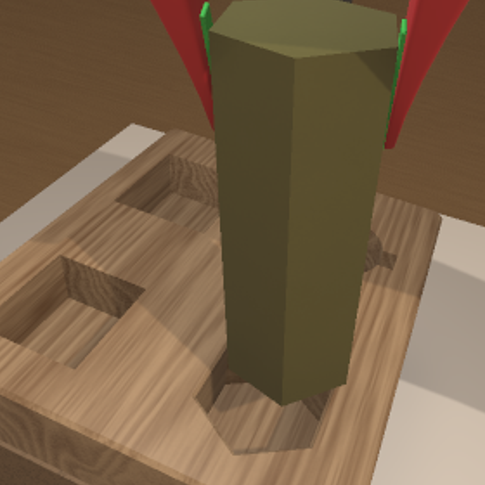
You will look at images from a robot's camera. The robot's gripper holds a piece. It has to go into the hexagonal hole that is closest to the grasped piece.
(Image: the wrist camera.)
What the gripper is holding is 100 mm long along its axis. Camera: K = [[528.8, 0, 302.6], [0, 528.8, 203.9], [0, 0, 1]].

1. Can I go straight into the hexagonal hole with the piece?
No. Swing the piece's top 5° right, pivoting on its tip. Twist it 14° clockwise, as seen from its top. Shift the piece 5.7 mm left and 8.7 mm towards the camera. Then slide it straight in.
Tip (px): [291, 348]
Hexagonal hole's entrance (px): [266, 390]
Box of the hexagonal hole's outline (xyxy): [199, 340, 330, 451]
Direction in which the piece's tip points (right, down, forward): [-0.05, 0.81, 0.59]
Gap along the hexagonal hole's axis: 10.8 mm
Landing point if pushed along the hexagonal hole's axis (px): [287, 369]
